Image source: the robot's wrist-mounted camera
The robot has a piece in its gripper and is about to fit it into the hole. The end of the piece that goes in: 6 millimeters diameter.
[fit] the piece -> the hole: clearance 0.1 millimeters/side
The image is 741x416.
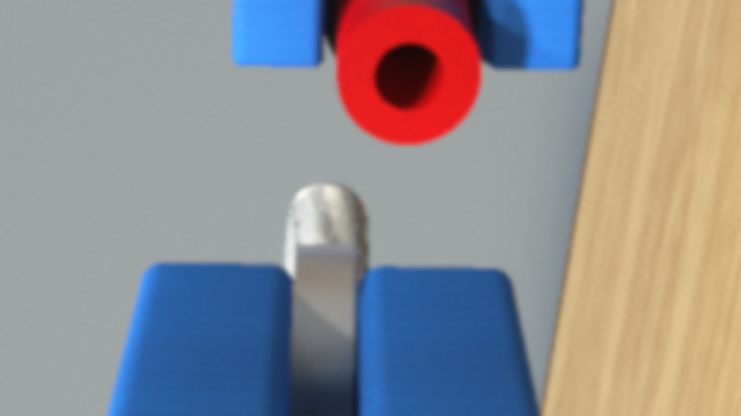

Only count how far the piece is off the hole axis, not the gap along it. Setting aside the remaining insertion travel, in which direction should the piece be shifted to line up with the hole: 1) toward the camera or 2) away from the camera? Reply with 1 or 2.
1
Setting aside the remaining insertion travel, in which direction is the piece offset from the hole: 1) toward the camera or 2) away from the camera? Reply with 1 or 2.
2
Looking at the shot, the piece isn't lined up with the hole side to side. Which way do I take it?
Right
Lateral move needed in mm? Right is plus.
7.0 mm
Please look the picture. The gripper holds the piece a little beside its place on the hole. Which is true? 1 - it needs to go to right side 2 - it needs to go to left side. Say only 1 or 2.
1
